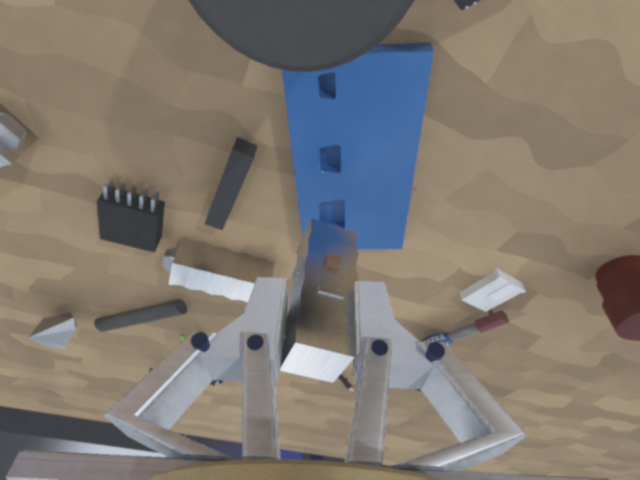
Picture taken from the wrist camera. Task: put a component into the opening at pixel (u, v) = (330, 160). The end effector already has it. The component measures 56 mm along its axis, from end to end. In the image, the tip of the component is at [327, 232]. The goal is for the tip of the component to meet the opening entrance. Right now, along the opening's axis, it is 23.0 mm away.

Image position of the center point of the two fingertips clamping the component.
[320, 293]
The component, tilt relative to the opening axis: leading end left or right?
right
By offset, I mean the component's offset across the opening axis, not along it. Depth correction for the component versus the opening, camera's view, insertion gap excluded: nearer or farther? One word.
nearer
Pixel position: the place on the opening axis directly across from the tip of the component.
[328, 197]
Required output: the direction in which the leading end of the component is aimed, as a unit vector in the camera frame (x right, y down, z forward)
[0.08, -0.70, 0.71]
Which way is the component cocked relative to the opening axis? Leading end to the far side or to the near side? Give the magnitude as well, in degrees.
2° to the far side
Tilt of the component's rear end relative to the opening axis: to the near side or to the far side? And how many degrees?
2° to the near side
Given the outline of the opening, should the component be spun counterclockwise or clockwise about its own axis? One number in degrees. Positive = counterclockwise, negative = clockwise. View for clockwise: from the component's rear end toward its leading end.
22
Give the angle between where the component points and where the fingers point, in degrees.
3
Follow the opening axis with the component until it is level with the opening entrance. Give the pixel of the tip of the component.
[328, 194]
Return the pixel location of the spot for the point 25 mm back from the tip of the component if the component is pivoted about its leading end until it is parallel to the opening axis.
[325, 282]
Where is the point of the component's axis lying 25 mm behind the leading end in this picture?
[323, 280]
